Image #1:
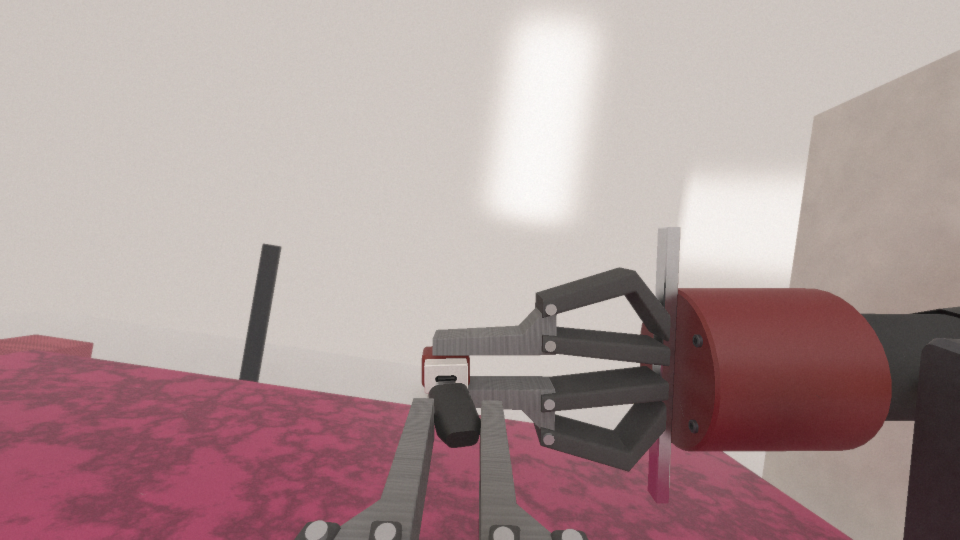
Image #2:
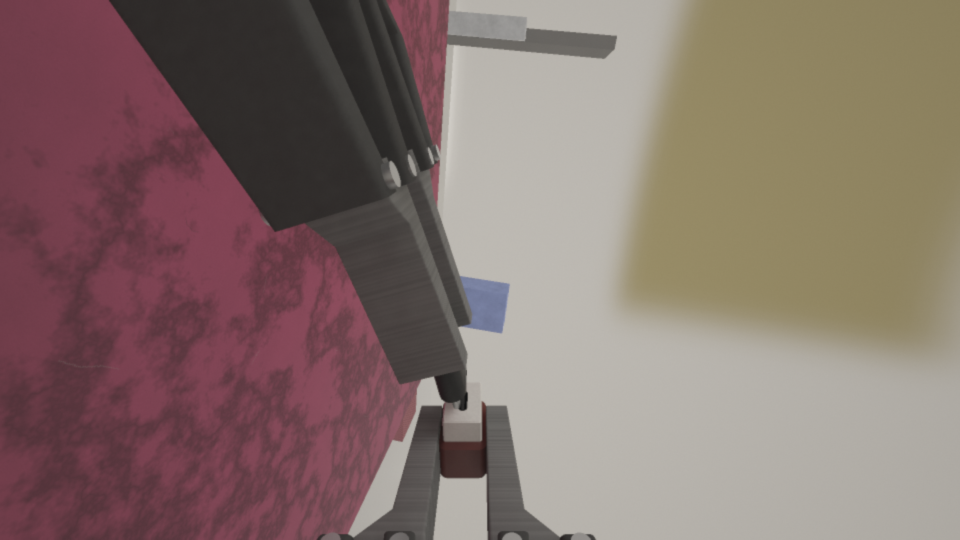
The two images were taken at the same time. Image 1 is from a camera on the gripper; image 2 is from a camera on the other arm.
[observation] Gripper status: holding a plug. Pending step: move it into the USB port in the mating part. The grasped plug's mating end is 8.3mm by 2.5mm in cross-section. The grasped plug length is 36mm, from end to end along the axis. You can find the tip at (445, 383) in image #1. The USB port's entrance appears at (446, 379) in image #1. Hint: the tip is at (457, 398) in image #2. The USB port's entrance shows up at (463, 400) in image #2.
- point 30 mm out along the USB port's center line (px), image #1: (447, 411)
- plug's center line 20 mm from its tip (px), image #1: (454, 411)
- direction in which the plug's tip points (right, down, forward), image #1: [-0.23, -0.22, 0.95]
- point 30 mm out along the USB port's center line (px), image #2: (461, 318)
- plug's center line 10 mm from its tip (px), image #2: (452, 376)
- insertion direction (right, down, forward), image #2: [0.00, 0.90, 0.43]
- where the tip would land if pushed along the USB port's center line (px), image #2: (457, 399)
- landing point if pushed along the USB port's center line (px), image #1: (445, 383)

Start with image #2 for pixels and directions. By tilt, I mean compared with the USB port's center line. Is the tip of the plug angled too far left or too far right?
Too far right

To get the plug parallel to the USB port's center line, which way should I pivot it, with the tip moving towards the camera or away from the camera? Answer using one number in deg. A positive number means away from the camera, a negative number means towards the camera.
-8

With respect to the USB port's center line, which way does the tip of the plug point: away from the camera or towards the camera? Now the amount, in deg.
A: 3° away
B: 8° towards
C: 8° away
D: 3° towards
C

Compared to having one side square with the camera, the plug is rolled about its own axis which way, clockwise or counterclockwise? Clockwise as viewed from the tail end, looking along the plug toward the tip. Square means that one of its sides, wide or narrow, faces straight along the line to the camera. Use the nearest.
clockwise

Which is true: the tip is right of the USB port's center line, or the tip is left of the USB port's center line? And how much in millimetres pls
1.6 mm left

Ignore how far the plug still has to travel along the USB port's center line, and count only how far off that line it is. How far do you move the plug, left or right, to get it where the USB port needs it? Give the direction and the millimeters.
1.6 mm right

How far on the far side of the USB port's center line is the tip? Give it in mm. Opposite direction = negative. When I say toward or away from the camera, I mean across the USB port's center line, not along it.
0.3
